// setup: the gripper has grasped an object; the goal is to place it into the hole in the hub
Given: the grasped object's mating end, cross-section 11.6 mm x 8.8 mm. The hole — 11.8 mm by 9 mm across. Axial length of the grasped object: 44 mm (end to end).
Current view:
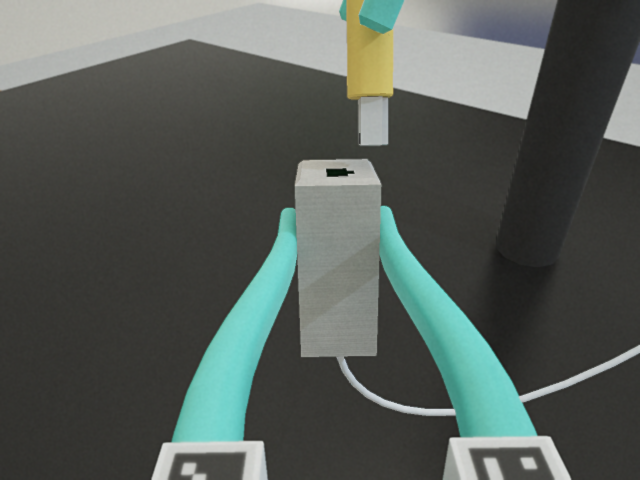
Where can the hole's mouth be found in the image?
(336, 172)

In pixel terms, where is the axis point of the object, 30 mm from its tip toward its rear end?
(369, 48)

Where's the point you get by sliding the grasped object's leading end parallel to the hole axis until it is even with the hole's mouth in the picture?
(369, 167)

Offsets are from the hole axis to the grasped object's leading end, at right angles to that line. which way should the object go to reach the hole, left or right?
left

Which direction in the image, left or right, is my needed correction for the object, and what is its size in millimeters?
Left, 11 mm

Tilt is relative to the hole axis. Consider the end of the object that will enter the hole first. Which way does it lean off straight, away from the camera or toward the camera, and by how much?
Toward the camera, 9°

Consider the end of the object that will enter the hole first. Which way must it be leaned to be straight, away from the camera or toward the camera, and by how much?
Away from the camera, 9°

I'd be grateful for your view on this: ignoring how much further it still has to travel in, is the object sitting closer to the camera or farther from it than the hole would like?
farther

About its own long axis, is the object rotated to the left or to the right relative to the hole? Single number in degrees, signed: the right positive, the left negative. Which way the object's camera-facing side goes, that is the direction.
0
